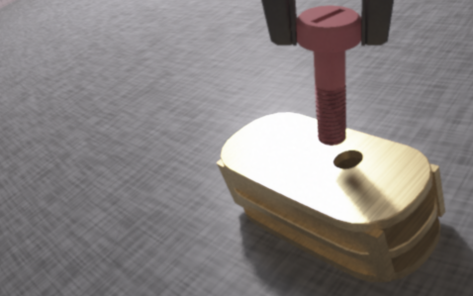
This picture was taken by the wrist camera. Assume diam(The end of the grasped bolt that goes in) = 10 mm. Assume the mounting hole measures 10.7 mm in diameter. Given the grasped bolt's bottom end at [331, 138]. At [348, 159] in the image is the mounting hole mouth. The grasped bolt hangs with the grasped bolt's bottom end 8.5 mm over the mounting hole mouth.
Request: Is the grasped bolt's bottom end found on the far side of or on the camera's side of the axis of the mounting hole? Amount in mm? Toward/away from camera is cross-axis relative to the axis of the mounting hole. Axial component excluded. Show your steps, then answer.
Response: Tip at [331, 138], mounting hole at [348, 159]
Gap along the axis ≈ 8.5 mm
Pushed straight in, it lands at [337, 158]
Its miss has a component of 3.9 px away from the camera
Scale that way ≈ 1.77 px/mm
Offset = 3.9 / 1.77 = 2.2 mm
Answer: 2.2 mm to the far side

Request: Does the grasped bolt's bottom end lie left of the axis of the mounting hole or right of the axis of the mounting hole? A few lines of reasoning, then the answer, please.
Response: Tip at [331, 138], mounting hole at [348, 159]
Gap along the axis ≈ 8.5 mm
Pushed straight in, it lands at [337, 158]
Its miss has a component of 9.6 px left
Scale that way ≈ 2.97 px/mm
Offset = 9.6 / 2.97 = 3.2 mm
Answer: left

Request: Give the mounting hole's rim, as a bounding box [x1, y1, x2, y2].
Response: [332, 149, 363, 169]

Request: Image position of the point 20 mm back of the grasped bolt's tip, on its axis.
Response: [330, 85]

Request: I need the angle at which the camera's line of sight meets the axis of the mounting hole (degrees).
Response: 53

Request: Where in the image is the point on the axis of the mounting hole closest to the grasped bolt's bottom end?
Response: [342, 139]
